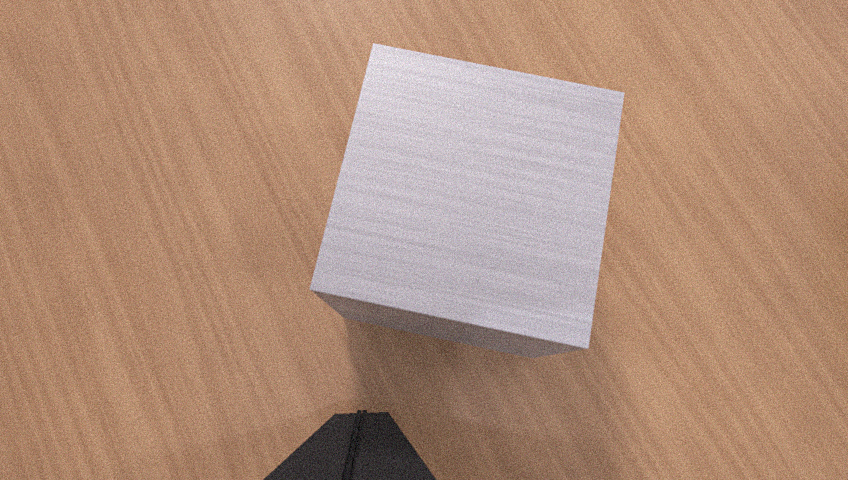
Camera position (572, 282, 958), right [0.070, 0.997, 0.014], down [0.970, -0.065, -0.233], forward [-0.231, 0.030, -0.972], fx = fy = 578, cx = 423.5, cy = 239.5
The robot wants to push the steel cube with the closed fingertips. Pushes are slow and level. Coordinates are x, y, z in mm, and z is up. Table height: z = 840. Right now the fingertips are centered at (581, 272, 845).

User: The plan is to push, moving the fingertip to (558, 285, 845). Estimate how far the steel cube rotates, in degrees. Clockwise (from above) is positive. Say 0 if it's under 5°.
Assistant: 0

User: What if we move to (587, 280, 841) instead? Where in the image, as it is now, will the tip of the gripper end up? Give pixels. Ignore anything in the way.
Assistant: (410, 462)

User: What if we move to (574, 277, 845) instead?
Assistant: (389, 394)

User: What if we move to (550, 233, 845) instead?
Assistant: (154, 283)
